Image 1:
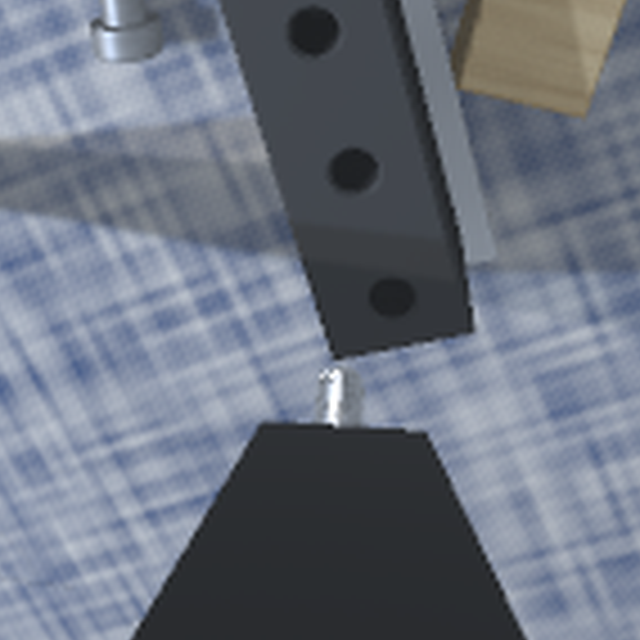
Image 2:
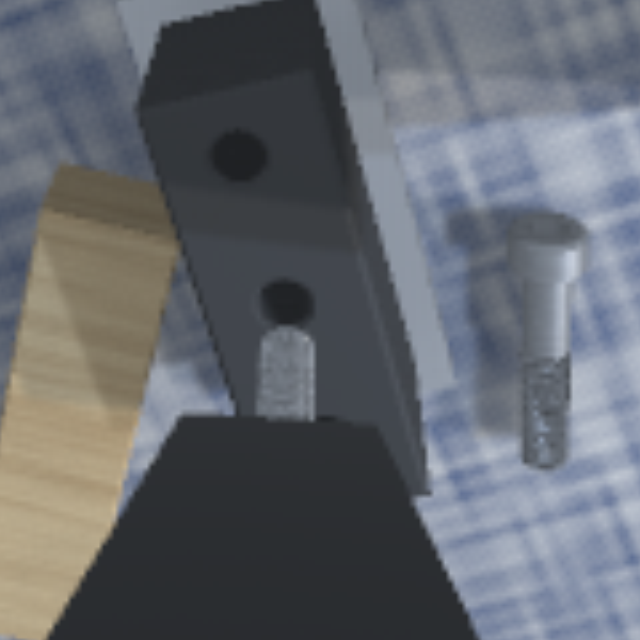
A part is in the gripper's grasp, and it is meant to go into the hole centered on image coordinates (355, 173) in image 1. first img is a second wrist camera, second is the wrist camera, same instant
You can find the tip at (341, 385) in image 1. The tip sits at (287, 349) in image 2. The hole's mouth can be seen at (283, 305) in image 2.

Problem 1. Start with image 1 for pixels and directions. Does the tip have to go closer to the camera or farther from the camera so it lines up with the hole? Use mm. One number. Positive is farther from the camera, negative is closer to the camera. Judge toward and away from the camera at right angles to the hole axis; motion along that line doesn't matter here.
-15
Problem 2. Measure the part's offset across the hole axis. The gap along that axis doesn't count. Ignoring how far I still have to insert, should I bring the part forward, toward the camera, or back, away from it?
I should bring it forward.
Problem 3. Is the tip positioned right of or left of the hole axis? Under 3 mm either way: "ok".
ok
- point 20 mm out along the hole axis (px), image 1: (352, 237)
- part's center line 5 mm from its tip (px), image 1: (339, 408)
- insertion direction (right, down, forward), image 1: [0.07, -0.37, 0.93]
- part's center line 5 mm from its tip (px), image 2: (286, 379)
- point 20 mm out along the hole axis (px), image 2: (279, 399)
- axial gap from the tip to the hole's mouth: 31 mm
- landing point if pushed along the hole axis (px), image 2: (292, 206)
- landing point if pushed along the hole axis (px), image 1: (347, 261)
